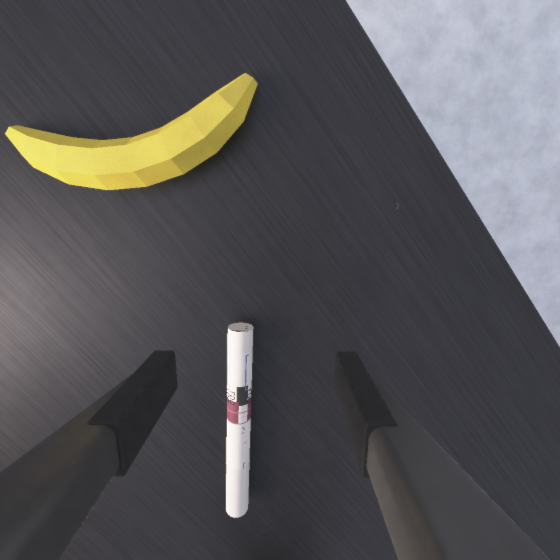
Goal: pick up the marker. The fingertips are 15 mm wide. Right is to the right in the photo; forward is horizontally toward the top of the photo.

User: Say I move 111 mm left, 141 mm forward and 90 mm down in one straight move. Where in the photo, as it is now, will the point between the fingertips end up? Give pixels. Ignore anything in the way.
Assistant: (81, 83)

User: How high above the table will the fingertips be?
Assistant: -17 mm

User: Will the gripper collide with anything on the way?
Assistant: Yes

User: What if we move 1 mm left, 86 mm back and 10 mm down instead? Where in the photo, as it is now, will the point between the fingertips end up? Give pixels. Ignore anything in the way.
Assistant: (259, 513)
